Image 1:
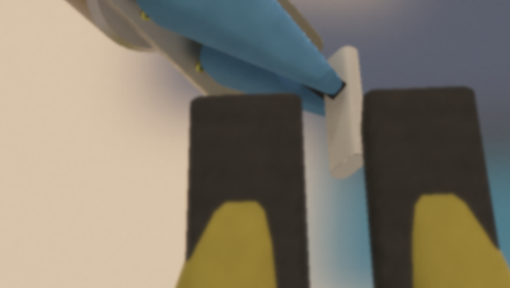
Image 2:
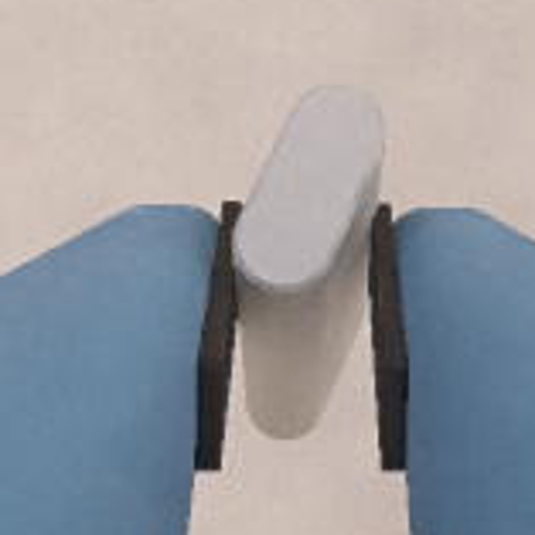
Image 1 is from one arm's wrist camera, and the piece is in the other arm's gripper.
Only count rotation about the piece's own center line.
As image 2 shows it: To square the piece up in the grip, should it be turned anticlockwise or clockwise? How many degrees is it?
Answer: anticlockwise, 23.6 degrees
